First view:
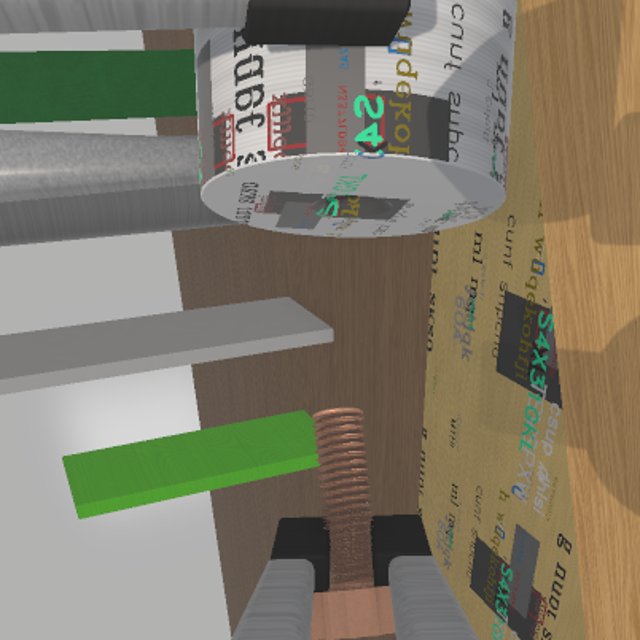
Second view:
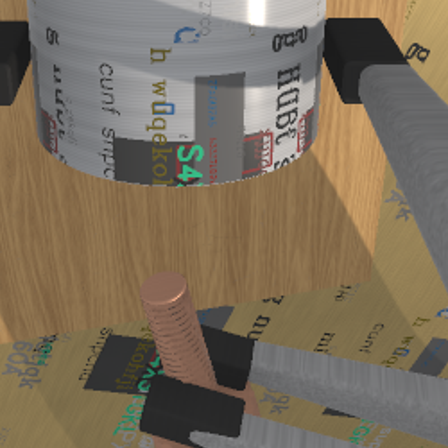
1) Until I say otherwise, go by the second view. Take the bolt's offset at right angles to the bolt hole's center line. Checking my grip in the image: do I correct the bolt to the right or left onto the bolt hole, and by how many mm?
Right, 1.7 mm

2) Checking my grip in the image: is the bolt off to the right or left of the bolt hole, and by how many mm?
Left, 1.7 mm

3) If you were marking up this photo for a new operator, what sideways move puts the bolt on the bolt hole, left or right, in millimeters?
Right, 1.7 mm

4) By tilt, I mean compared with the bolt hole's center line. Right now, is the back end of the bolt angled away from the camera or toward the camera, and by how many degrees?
Away from the camera, 3 degrees

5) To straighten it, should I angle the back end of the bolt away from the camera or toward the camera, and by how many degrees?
Toward the camera, 3 degrees

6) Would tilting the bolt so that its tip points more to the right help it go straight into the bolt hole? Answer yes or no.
yes

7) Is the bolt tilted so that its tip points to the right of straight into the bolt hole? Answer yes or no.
no

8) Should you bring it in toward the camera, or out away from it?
Out away from it

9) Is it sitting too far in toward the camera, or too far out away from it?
Too far in toward the camera
